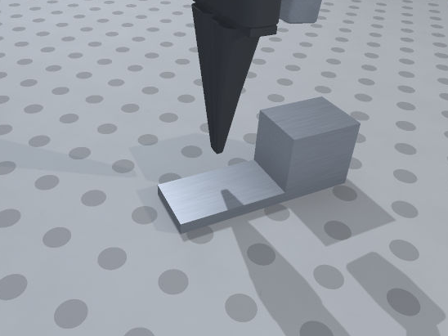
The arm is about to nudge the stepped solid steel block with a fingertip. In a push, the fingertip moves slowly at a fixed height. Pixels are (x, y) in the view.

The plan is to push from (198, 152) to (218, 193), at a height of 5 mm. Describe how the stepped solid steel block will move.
It slides, and turns counterclockwise by about 20° (seen from above).
